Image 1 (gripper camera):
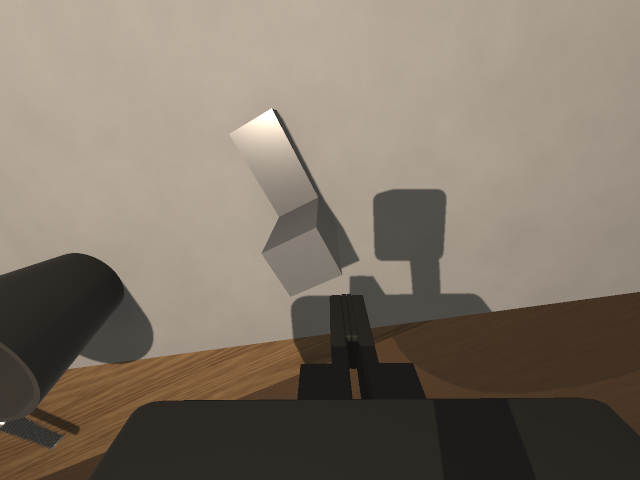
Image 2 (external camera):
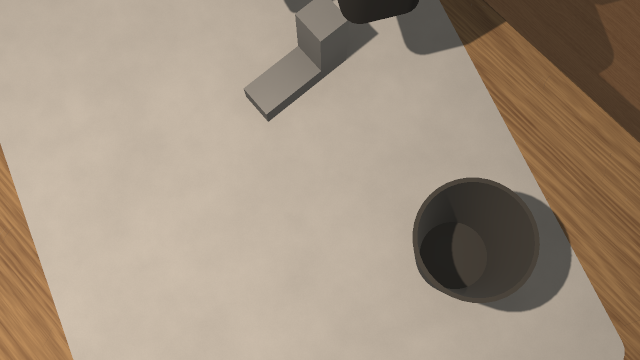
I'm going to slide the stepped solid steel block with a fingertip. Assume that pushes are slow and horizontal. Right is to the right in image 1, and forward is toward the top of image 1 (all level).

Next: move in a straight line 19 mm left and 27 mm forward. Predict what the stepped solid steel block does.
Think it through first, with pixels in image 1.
The push goes from (345, 308) to (307, 261).
In image 1, it goes mostly up.
The center of mass is at (296, 210). Projected to the push's height, it's at (288, 235).
The push's line passes through the center of mass.
Pushing up, through the center of mass, slides it with almost no turn.
Answer: It slides along with almost no turn.

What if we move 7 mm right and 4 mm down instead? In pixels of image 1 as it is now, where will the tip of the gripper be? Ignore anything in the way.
(358, 303)

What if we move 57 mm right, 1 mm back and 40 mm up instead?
(508, 381)
